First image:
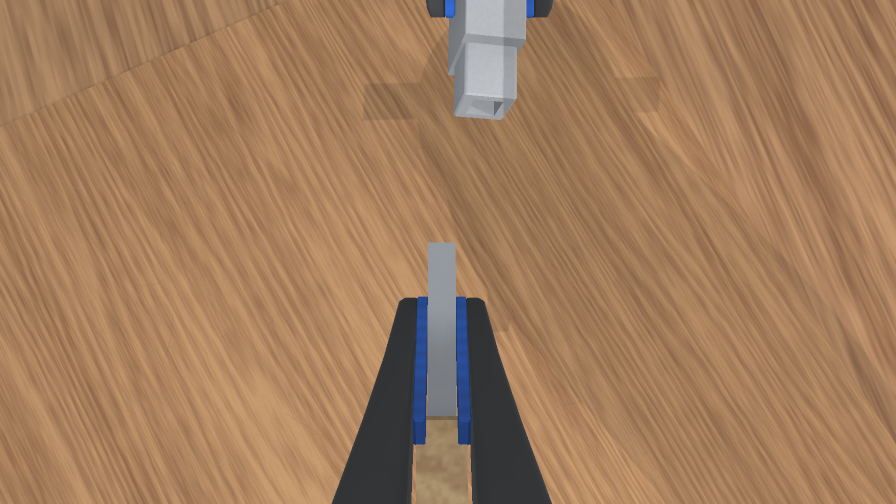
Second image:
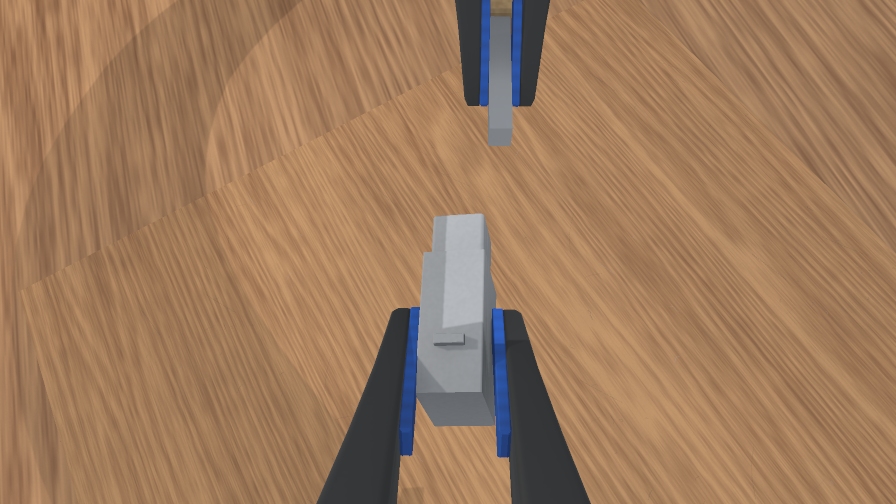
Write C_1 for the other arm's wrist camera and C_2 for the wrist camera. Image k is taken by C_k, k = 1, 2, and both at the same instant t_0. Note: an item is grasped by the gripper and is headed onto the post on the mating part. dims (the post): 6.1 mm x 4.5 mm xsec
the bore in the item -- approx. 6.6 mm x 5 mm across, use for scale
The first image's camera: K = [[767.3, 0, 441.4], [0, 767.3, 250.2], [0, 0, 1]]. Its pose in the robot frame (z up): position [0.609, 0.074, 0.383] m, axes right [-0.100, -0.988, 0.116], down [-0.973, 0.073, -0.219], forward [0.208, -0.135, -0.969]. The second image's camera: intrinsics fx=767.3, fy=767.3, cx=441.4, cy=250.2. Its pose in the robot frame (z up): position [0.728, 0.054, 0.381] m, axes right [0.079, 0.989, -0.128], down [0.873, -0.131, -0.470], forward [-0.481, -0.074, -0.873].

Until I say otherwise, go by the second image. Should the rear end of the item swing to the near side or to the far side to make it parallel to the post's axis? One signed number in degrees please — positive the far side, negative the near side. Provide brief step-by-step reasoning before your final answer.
If it were straight, the item would be seen about 63° from end-on
It's seen about 59° from end-on
Its rear end leans 63 - 59 = 4° to the near side, so its leading end points to the far side
Final answer: 4
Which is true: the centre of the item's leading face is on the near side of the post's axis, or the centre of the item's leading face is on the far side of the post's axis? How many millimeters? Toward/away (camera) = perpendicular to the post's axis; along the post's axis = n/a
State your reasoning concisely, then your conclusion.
The second image: leading end at [463, 229], post at [500, 137]
The first image: leading end at [484, 107], post at [441, 247]
Let g be the gap along the axis, d the offset away from the second image's camera, and s the offset to the right in the second image
s ≈ -7.0 mm
In the second image it looks 16.1 mm out along the axis: 0.83 g + 0.55 d + 0.02 s = 16.1
In the first image it looks 23.8 mm out along the axis: 0.96 g - 0.28 d + 0.01 s = 23.8
Solving: g = 23.2 mm, d = -5.6 mm
Final answer: near side, 5.6 mm
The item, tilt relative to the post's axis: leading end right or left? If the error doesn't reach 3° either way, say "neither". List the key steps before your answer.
Leading end at [463, 229]
30 mm back along its center line: [457, 390]
If it were straight, that would be at [461, 395]
The difference has a component of 3.8 px left
At about 6.23 px/mm, that's 3.8 / 6.23 = 0.6 mm
Its rear end leans asin(0.6 / 30) = 1° that way, so its leading end points right
Final answer: neither
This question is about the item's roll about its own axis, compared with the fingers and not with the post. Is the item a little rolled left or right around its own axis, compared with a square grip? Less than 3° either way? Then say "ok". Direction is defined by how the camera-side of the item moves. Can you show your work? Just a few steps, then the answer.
Across its leading end, its midline runs from [438, 230] to [487, 228]
Square in the fingers, that would run from [438, 228] to [488, 230]
So it's rolled about 10° left
Final answer: left
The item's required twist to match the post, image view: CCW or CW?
CW
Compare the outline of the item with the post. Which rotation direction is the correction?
Clockwise
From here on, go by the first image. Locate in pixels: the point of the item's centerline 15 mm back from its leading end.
[485, 26]
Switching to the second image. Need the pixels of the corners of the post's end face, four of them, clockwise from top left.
[489, 128], [512, 128], [510, 145], [488, 145]
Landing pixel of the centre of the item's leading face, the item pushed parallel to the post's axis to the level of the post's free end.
[464, 121]
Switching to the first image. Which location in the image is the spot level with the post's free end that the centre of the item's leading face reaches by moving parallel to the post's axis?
[486, 238]
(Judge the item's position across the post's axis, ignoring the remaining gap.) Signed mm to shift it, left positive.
7.4 mm
